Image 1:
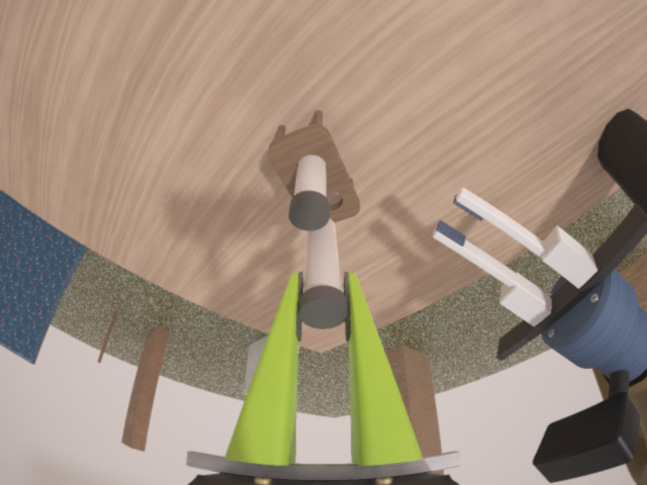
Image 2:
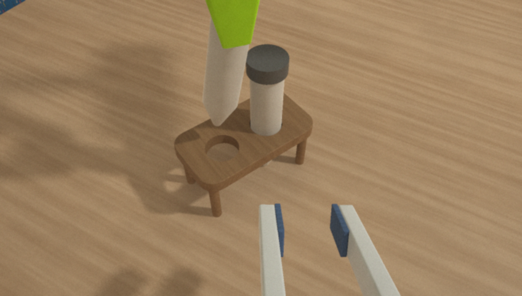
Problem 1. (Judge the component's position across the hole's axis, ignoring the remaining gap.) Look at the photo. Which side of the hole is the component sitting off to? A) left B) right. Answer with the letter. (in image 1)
A
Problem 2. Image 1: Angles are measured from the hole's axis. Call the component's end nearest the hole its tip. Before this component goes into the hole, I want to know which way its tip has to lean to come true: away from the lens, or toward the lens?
Toward the lens
